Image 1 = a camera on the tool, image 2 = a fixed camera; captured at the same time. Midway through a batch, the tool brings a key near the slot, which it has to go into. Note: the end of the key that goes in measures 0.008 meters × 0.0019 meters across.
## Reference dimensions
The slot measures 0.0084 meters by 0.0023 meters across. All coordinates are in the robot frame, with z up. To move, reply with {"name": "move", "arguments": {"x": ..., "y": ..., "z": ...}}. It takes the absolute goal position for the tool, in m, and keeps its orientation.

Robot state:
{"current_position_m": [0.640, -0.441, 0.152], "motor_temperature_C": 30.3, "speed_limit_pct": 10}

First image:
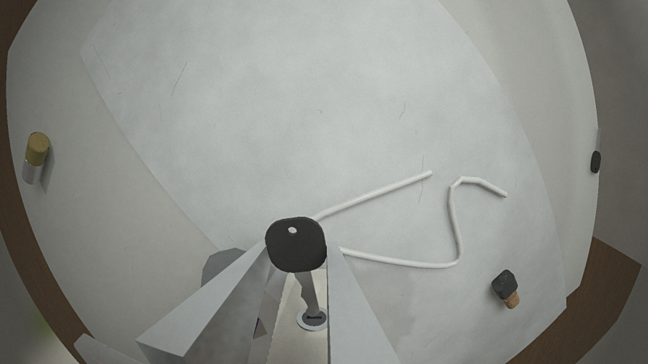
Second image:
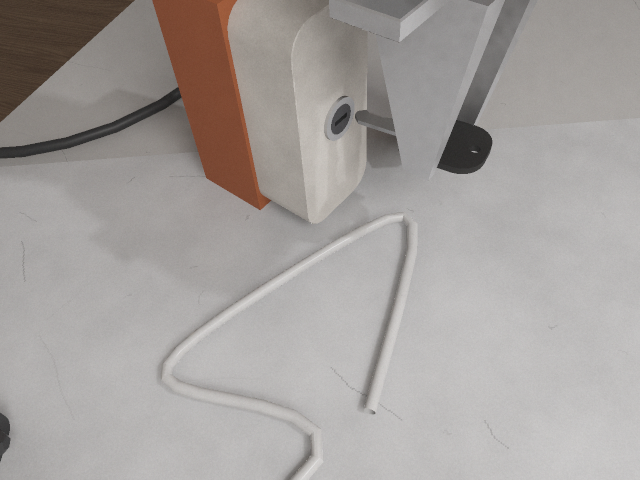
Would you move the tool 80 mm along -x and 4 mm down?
{"name": "move", "arguments": {"x": 0.560, "y": -0.441, "z": 0.148}}
